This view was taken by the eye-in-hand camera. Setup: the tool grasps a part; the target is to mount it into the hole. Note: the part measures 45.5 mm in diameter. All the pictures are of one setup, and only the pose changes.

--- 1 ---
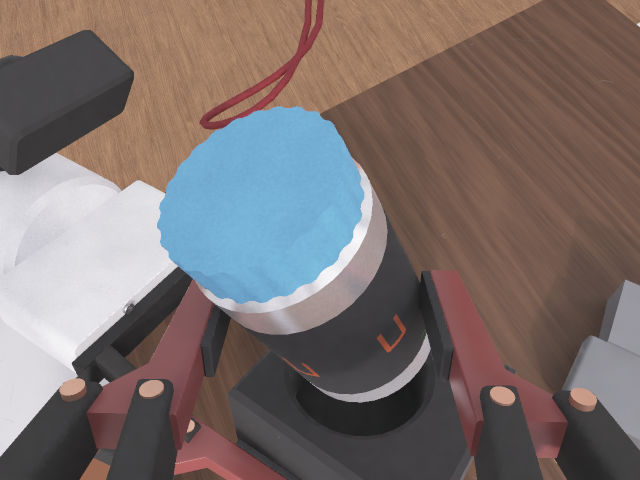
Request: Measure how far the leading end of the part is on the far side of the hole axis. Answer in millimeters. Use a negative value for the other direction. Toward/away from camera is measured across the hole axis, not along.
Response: 0
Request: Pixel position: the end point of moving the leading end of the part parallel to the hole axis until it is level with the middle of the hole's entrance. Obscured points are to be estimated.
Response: [361, 365]
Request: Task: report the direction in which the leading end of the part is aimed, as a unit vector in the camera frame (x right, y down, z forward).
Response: [0.38, 0.53, 0.76]

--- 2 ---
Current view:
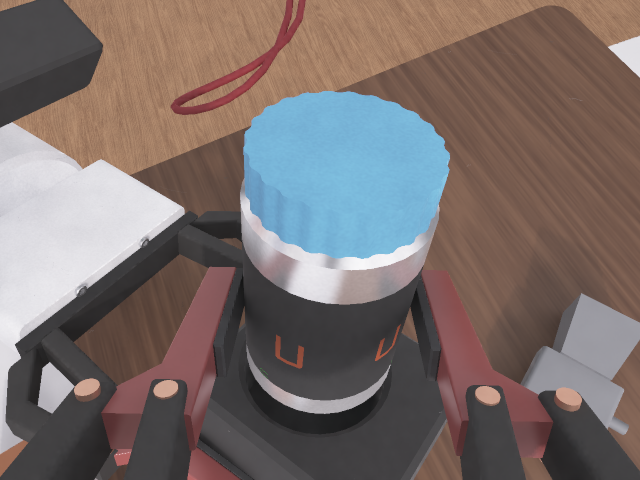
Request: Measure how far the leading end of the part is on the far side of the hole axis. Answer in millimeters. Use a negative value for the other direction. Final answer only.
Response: -3
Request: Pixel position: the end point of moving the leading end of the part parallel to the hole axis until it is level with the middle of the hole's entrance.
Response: [315, 372]
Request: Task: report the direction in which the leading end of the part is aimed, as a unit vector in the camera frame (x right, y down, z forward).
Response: [-0.08, 0.70, 0.71]
